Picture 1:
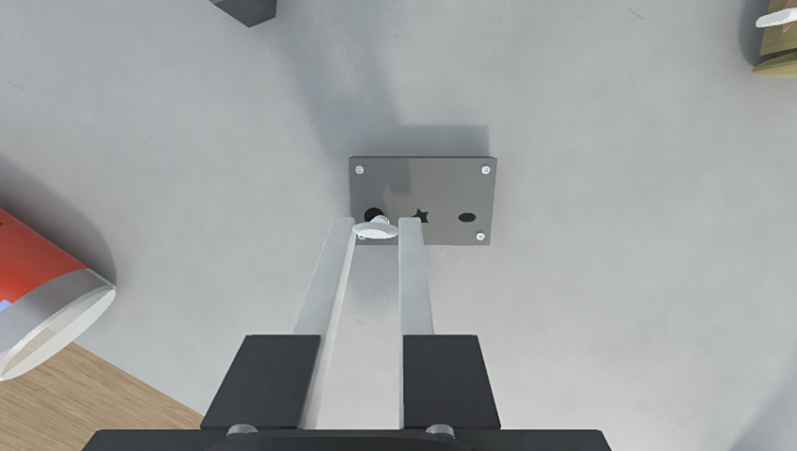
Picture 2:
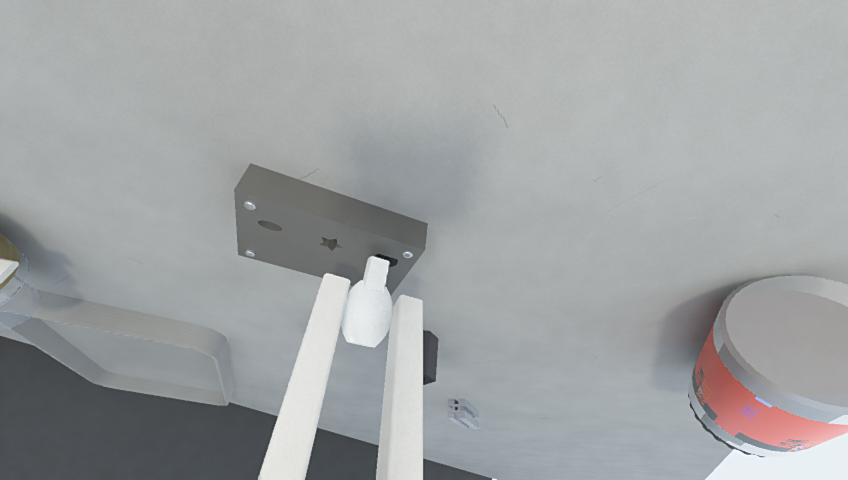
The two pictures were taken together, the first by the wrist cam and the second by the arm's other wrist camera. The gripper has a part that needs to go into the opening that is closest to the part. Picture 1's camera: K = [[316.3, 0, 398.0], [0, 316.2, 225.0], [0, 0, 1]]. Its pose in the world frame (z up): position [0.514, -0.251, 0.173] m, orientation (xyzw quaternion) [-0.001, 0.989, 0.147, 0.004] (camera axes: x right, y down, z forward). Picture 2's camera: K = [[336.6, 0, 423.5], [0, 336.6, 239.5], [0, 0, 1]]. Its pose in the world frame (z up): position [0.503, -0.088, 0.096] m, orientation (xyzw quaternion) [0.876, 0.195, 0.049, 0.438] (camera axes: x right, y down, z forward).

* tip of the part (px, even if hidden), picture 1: [380, 224]
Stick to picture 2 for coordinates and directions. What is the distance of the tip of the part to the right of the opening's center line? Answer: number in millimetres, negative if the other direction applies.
-3
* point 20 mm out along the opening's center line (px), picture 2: [377, 302]
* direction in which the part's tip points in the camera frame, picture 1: [0.03, -0.11, 0.99]
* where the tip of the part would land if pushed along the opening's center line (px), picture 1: [380, 222]
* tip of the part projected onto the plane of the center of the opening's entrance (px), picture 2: [380, 254]
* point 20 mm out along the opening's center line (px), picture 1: [370, 228]
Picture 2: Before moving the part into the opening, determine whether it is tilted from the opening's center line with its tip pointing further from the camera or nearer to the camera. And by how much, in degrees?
nearer, 10 degrees
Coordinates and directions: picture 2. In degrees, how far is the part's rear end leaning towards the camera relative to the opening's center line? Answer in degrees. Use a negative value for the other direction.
-10
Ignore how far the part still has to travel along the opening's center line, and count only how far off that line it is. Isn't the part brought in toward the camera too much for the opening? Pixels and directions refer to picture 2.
Yes
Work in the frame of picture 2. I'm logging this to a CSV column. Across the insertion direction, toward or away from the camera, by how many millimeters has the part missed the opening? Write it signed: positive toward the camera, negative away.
3
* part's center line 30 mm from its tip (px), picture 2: [363, 332]
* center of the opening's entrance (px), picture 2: [385, 260]
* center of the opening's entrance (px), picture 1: [374, 217]
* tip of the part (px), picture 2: [378, 260]
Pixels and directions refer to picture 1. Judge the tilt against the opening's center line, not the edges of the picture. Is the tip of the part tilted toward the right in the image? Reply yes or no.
yes
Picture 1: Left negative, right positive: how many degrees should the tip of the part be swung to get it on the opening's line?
-4°
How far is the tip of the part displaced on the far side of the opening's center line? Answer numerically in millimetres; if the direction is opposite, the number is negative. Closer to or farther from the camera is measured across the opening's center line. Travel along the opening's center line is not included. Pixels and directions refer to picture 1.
2
